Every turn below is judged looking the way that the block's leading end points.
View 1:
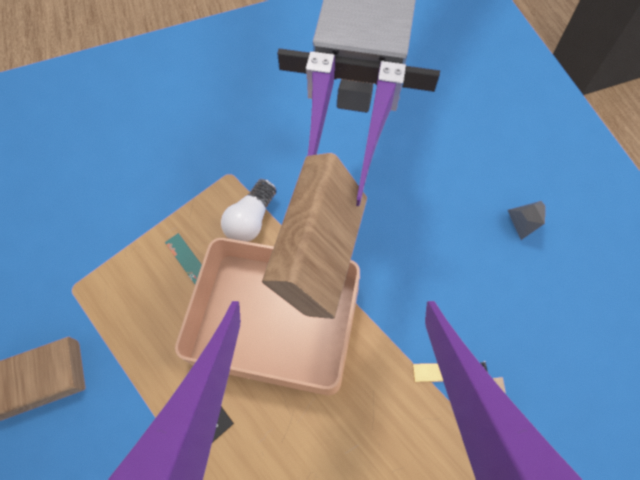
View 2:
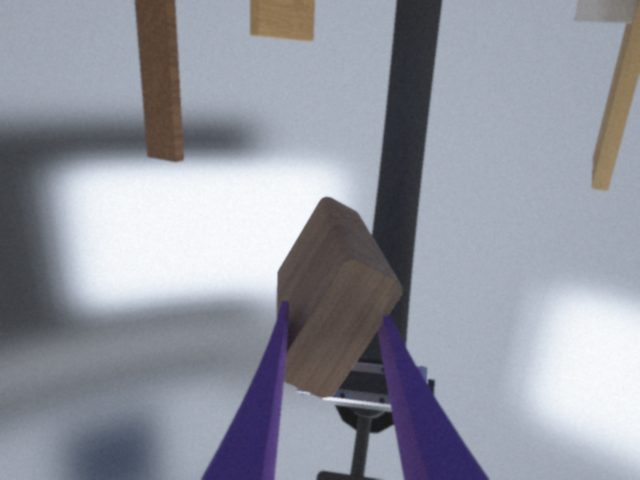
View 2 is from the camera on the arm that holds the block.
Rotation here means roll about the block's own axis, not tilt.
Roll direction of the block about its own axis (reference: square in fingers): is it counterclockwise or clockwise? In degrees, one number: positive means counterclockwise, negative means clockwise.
-30
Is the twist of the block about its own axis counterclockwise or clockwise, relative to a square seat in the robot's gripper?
Clockwise
